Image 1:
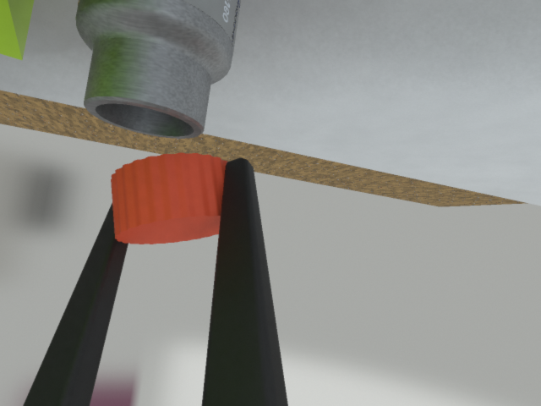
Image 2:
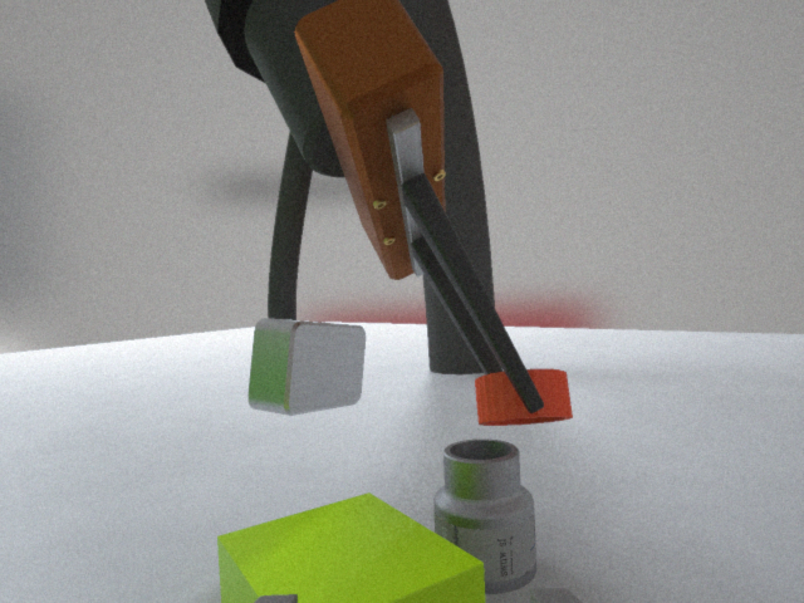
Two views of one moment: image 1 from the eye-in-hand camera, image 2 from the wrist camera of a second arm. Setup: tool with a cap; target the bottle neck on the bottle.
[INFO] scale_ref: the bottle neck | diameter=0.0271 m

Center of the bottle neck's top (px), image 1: (146, 122)
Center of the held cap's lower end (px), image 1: (174, 176)
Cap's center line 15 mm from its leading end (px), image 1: (180, 229)
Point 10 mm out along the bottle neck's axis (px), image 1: (139, 163)
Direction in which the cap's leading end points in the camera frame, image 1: [-0.17, -0.96, 0.23]
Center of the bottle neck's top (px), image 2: (480, 449)
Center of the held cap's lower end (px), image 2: (525, 421)
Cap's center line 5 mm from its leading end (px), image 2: (523, 407)
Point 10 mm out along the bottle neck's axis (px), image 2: (479, 421)
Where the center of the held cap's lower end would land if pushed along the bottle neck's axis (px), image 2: (526, 449)
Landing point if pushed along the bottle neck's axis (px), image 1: (180, 141)
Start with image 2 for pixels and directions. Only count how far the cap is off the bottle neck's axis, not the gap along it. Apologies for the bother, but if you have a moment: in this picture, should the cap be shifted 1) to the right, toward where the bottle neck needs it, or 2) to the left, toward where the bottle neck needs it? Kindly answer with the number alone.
2
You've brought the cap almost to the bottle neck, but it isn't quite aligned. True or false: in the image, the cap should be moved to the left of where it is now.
True
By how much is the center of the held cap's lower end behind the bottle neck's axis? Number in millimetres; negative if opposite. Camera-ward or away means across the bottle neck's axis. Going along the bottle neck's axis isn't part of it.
-0.5
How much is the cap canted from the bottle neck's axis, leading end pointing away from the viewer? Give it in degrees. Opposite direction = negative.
-19
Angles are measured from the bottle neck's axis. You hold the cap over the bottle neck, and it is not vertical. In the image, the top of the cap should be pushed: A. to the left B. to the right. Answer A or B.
B
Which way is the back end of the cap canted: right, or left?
It's canted left.
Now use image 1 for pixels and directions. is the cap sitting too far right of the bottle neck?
yes
